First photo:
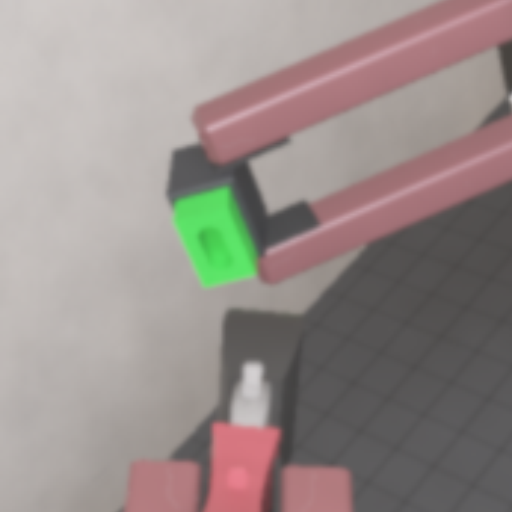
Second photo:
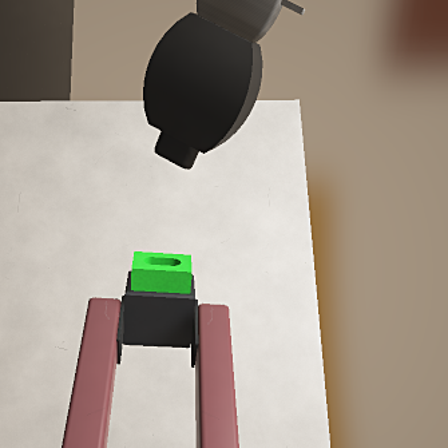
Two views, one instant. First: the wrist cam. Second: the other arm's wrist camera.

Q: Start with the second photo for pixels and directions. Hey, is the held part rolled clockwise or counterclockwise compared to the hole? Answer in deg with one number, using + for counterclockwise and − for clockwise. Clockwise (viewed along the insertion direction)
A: -22
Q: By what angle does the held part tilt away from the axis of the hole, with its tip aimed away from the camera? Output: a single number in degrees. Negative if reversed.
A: 3
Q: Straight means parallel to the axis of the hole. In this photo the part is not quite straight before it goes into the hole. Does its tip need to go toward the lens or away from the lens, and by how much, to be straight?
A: Toward the lens, 3°
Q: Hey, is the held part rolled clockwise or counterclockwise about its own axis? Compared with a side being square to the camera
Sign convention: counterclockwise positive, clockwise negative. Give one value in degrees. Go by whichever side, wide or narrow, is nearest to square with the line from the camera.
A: -15
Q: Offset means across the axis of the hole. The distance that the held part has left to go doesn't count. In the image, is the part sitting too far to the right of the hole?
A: Yes
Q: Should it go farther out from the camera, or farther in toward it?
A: Farther out from the camera, 11.0 mm.
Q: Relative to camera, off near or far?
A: Near
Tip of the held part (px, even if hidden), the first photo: (266, 341)
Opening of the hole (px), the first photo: (215, 248)
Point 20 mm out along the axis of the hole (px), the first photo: (209, 316)
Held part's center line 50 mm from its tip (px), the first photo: (239, 494)
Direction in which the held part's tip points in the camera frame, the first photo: [0.01, -0.43, 0.90]
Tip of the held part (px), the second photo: (172, 159)
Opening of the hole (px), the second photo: (162, 261)
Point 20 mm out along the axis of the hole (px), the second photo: (167, 191)
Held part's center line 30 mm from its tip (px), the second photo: (228, 25)
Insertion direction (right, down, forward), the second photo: [-0.10, 0.88, 0.46]
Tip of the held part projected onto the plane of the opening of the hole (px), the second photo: (164, 280)
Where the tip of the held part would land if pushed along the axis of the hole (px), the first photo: (270, 231)
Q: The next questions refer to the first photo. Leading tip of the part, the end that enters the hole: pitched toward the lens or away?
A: Away
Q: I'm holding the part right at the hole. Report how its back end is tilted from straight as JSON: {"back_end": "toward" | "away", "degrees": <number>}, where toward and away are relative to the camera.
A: {"back_end": "toward", "degrees": 18}
